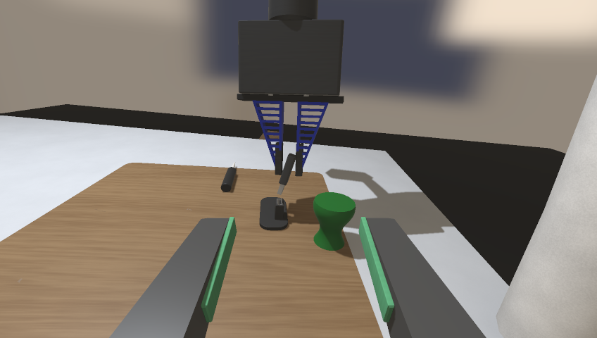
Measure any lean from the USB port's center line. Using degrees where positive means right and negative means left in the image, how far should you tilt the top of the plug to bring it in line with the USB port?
-14°

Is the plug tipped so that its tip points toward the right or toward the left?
Its tip points toward the left.

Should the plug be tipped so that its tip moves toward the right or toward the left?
Its tip should move toward the right.

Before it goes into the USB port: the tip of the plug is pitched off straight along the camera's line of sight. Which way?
Toward the lens
